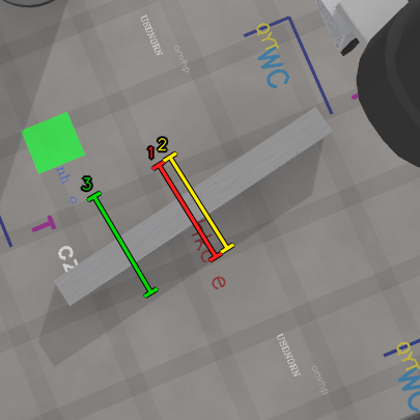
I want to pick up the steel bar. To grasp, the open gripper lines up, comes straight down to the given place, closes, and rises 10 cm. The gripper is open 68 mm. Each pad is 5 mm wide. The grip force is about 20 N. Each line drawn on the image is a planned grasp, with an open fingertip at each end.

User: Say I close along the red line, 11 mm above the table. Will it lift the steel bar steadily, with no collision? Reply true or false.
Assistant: true
